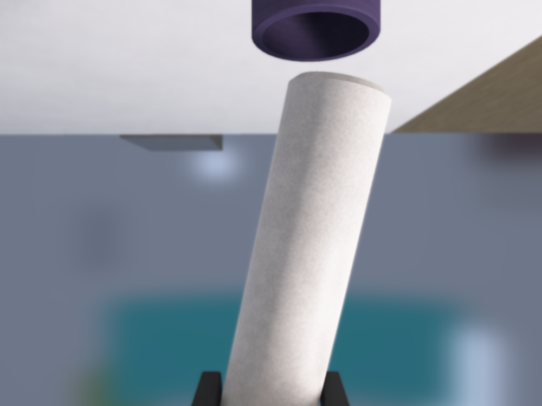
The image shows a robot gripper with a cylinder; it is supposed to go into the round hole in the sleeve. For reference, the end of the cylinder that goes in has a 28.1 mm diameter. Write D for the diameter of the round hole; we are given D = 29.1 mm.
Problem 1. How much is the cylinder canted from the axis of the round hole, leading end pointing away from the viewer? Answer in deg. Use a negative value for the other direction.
-4

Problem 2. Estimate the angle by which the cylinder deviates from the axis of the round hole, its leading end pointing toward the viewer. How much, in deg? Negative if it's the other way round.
+4

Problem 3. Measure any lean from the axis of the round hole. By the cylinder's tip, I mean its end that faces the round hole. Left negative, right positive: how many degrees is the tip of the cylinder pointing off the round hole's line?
13°

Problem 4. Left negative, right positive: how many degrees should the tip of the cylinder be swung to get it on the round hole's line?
-13°

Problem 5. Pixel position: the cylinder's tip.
(340, 85)

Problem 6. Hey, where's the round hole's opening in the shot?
(314, 38)

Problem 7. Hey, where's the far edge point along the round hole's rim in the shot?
(316, 58)

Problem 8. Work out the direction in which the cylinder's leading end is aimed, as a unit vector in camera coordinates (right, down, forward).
[0.21, -0.97, -0.10]

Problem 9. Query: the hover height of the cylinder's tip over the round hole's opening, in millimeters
13

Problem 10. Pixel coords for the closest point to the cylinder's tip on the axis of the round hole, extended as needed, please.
(314, 87)

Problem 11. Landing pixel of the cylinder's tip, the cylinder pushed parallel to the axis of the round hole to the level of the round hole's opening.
(340, 37)

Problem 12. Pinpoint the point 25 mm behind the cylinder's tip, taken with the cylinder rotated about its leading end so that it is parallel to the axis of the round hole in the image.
(340, 177)

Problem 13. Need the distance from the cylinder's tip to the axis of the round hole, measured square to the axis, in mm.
7
